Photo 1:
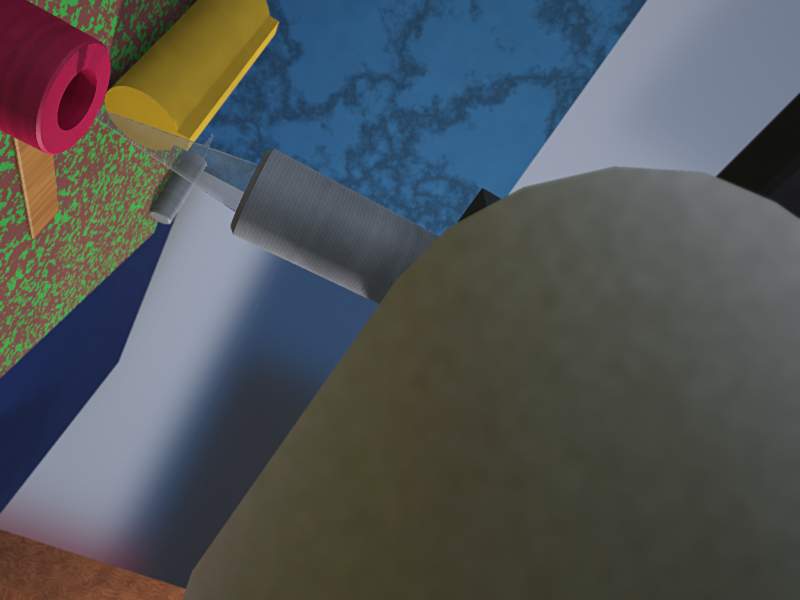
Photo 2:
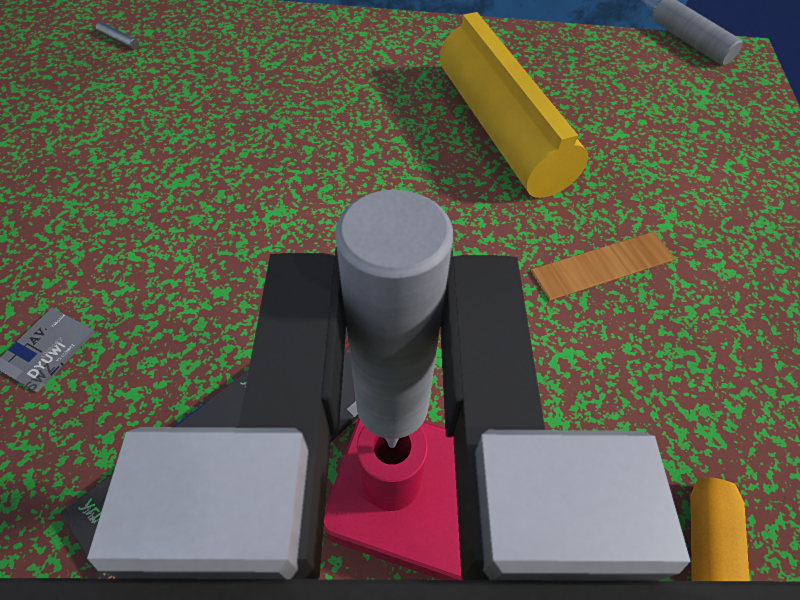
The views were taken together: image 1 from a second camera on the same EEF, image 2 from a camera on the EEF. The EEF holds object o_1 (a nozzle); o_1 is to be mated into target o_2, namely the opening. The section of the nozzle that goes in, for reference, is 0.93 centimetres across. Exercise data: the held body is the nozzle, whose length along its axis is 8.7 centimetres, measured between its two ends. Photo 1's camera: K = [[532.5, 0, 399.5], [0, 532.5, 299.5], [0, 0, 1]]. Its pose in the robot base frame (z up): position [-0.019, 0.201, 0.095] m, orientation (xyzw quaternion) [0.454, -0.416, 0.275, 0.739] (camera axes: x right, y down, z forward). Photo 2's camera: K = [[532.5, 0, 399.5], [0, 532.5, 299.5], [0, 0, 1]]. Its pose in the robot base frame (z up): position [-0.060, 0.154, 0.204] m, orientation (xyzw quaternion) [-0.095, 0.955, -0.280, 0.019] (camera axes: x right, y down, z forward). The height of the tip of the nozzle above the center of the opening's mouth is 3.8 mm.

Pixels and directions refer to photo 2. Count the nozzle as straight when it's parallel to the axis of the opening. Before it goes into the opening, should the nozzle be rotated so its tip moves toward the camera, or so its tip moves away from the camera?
It should be rotated so its tip moves away from the camera.

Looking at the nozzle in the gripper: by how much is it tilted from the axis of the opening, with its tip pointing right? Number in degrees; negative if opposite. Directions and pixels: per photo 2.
0
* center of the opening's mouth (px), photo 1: [77, 100]
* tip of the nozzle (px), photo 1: [98, 113]
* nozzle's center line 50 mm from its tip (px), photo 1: [371, 251]
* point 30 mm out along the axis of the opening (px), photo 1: [251, 191]
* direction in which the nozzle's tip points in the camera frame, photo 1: [-0.87, -0.42, -0.28]
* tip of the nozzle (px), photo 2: [392, 444]
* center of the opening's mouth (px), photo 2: [392, 445]
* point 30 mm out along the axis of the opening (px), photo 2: [392, 405]
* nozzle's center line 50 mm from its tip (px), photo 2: [393, 354]
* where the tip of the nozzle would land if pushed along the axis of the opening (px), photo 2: [392, 448]
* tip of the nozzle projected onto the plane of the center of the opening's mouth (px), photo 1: [74, 101]

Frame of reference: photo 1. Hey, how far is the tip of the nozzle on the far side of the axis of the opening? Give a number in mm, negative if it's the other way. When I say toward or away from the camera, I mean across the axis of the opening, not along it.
-0.9
